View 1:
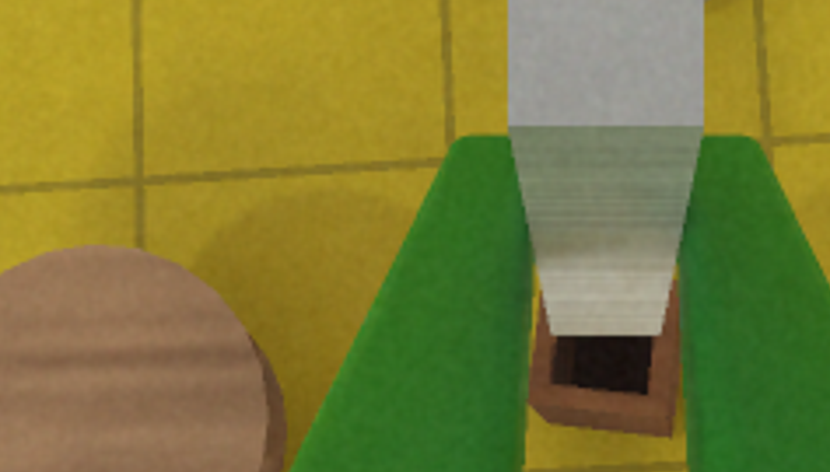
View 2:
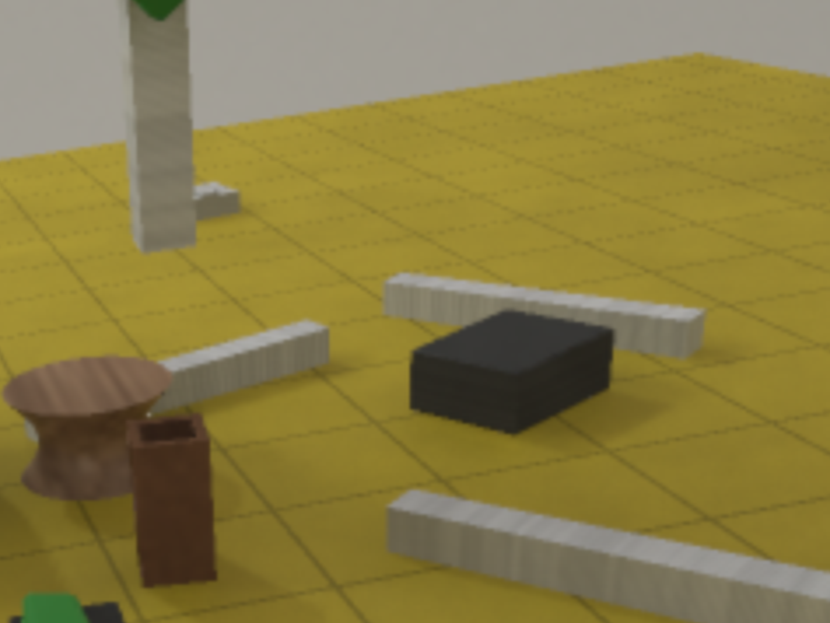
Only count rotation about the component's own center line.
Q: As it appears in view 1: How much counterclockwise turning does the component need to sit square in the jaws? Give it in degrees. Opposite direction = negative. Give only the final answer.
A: 0
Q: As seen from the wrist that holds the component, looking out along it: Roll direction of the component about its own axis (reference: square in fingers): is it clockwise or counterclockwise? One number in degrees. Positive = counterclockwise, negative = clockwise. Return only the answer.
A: 0
